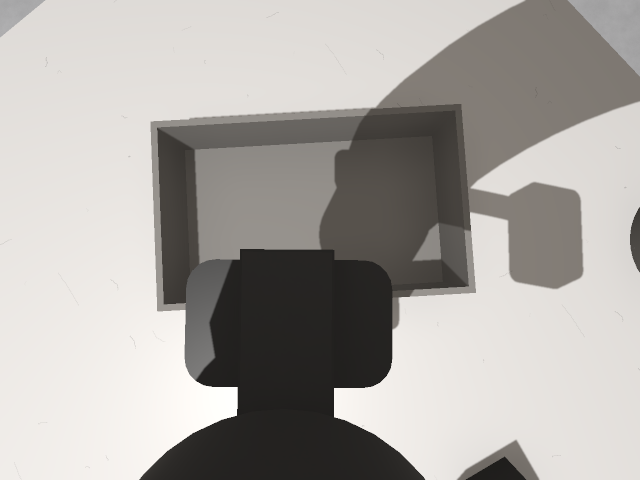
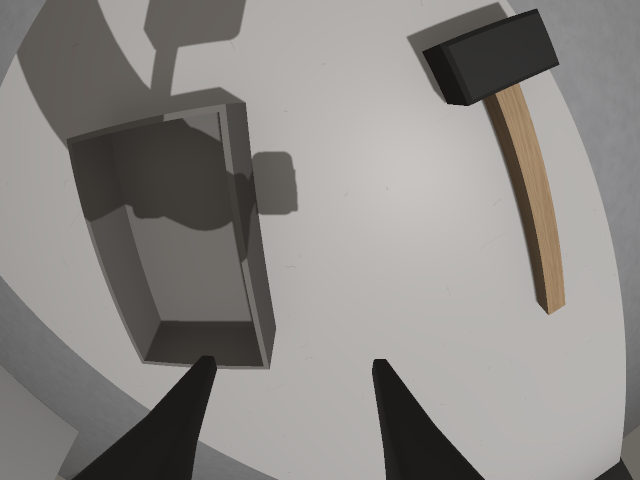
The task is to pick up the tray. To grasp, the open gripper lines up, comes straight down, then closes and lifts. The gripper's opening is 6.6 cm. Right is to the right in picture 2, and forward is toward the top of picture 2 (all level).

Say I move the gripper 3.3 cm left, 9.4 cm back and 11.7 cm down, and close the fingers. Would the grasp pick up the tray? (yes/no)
no

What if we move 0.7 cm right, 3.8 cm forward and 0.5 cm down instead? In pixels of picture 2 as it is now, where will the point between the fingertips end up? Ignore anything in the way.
(307, 284)

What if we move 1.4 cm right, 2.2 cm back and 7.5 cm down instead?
(323, 304)

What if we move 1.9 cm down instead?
(295, 336)

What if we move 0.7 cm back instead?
(293, 377)
